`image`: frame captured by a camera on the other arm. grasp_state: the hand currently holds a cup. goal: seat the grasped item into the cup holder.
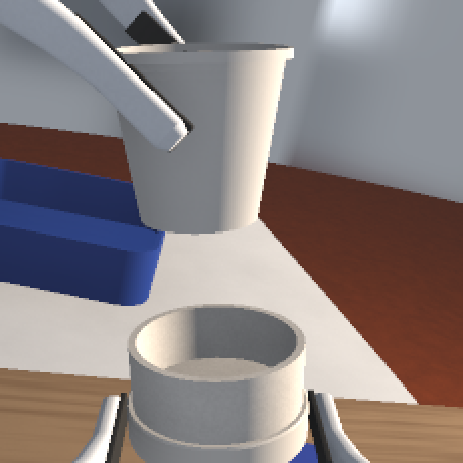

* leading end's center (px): (199, 216)
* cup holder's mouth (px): (216, 338)
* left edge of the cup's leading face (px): (141, 218)
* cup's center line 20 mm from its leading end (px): (197, 121)
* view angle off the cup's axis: 74°
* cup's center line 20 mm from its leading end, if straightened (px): (197, 121)
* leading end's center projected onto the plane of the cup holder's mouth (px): (201, 337)

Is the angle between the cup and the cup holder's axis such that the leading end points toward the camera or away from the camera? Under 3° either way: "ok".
ok
